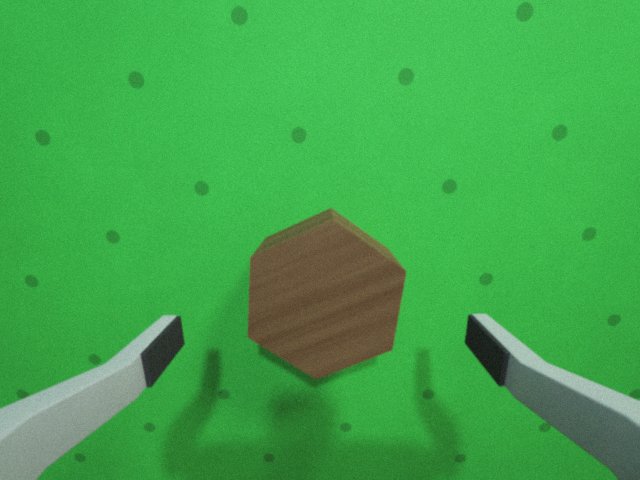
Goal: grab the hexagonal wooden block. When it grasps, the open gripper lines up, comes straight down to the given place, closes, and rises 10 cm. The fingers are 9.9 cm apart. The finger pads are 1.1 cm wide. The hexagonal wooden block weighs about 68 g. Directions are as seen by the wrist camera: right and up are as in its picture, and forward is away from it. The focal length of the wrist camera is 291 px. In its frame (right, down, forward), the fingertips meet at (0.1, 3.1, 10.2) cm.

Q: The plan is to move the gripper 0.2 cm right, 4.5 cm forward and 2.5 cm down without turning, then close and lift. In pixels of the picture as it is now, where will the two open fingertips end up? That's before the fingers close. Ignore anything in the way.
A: (228, 351) and (424, 351)

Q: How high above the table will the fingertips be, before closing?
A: 1.5 cm

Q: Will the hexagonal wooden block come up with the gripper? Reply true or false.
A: false
